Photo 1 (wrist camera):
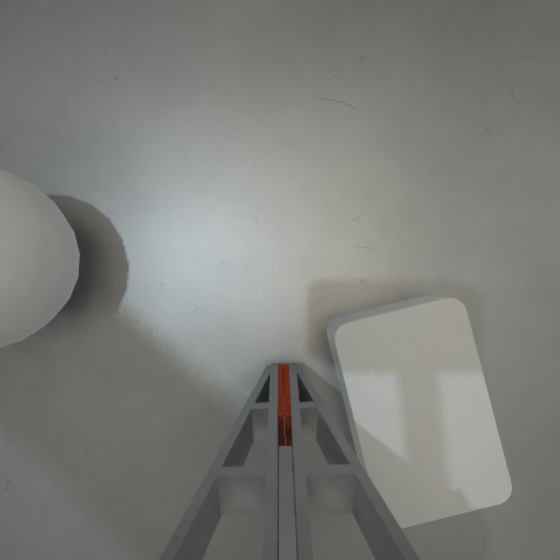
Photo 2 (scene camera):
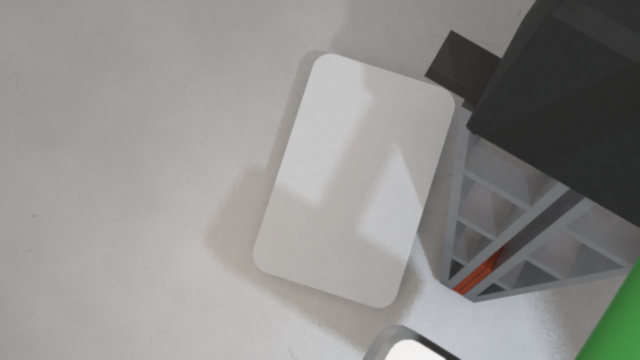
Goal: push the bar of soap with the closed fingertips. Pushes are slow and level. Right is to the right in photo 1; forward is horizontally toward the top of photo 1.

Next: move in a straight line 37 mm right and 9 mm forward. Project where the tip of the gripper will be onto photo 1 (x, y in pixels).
[363, 359]

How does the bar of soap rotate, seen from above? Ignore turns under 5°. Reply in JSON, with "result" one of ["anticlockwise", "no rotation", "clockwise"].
{"result": "clockwise"}

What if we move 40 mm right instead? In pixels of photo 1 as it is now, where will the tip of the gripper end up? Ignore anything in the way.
[371, 378]
